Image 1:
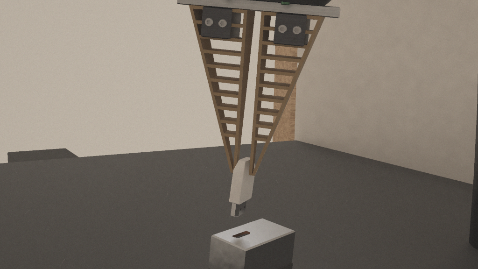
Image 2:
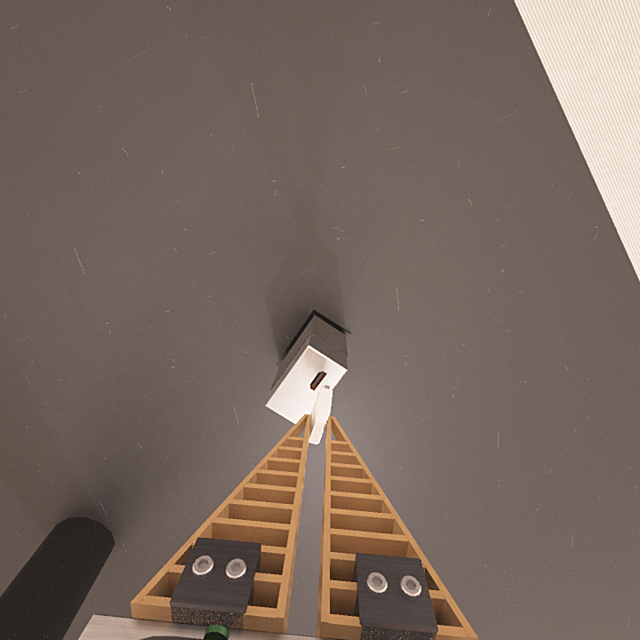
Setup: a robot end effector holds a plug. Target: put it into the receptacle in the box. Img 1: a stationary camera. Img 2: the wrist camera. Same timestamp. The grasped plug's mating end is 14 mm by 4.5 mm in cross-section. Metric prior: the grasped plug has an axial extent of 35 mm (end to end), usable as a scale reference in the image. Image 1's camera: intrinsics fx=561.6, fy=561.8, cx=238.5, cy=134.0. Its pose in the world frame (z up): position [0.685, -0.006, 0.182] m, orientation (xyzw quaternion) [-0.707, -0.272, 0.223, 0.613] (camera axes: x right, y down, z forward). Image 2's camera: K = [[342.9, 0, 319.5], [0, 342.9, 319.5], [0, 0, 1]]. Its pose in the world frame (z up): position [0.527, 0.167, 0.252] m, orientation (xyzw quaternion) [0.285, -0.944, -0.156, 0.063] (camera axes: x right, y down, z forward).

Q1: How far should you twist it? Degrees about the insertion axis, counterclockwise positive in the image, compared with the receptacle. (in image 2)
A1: -16.9
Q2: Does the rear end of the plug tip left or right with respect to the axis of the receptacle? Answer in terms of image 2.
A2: Left
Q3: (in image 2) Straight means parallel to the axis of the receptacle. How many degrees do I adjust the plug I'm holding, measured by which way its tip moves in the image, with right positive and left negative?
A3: -2.3°
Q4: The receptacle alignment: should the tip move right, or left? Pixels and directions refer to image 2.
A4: Left
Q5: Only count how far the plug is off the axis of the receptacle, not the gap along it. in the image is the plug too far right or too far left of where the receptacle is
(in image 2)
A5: too far right
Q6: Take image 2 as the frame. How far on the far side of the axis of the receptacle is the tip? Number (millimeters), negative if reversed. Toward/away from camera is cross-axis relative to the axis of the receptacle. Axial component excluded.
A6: 2.7
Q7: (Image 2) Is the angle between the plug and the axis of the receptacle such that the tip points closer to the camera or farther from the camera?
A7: Closer
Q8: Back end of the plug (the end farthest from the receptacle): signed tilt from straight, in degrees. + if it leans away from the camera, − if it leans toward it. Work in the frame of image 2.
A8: 1.9°
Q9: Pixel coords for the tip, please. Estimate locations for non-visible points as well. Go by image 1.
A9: (238, 213)
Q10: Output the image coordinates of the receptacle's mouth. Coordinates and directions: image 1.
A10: (241, 234)
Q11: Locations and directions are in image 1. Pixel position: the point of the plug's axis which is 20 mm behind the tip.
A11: (242, 183)
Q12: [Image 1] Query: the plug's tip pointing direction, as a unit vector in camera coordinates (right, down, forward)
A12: [-0.13, 0.97, 0.18]
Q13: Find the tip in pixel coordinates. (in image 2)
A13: (322, 394)
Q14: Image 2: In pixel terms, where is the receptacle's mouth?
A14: (317, 380)
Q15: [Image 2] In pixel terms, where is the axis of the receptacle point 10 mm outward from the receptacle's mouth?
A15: (316, 388)
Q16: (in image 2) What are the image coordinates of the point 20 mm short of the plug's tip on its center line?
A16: (319, 414)
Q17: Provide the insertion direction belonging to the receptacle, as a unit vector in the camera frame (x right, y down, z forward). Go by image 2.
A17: [0.04, -0.28, 0.96]
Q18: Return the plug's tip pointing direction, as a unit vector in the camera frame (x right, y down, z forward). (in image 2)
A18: [0.09, -0.31, 0.95]
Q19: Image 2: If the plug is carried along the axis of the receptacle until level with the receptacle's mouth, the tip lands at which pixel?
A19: (323, 385)
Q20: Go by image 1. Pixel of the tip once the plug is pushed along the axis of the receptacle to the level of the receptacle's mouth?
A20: (236, 232)
